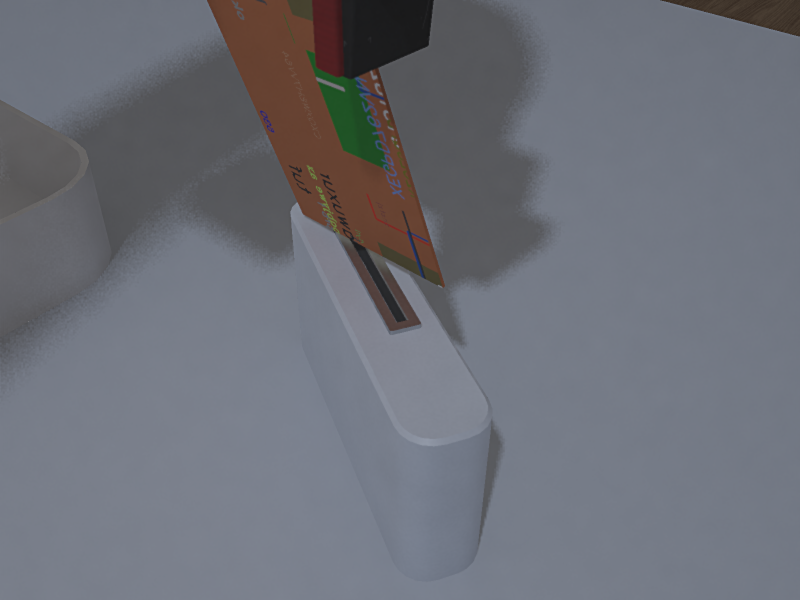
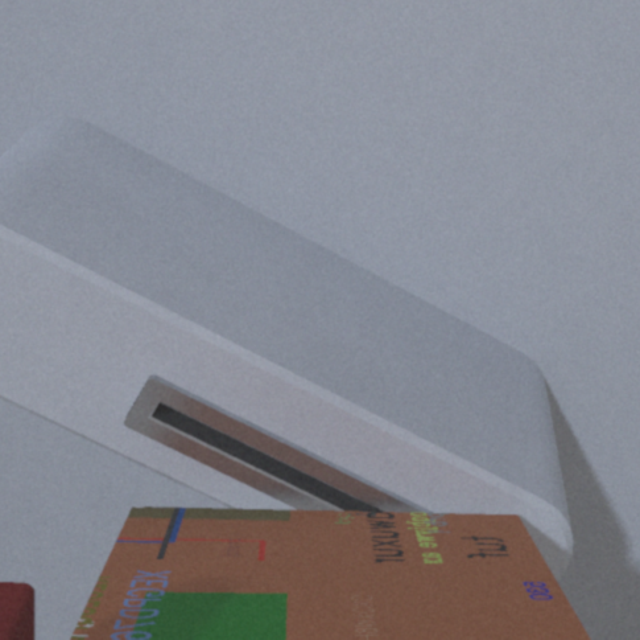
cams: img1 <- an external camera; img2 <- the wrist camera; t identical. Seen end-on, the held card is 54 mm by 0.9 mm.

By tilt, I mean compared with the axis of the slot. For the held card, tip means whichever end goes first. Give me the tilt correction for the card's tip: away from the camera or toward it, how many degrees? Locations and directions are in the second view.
Toward the camera, 17°
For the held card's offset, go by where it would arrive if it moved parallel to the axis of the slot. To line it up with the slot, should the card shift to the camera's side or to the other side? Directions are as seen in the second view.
the camera's side
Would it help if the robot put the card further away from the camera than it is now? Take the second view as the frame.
No
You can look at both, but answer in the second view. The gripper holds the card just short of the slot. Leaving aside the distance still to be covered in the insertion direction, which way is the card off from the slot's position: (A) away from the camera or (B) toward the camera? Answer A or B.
A
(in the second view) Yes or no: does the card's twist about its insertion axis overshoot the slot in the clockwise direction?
No
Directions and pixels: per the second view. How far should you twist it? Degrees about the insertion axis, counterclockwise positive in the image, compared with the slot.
-26
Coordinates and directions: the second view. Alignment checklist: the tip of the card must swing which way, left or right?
right
